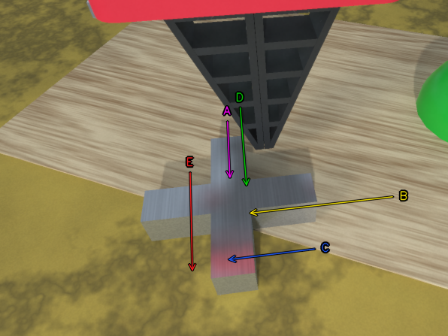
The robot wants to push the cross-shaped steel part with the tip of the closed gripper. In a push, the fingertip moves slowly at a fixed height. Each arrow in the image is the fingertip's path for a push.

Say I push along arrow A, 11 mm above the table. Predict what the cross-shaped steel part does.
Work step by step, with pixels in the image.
The push goes from [227, 121] to [229, 177].
In the image, it goes mostly down.
The center of mass is at [232, 206]. Projected to the push's height, it's at [231, 202].
The push's line passes through the center of mass.
Pushing down, through the center of mass, slides it with almost no turn.
Answer: It slides along with almost no turn.
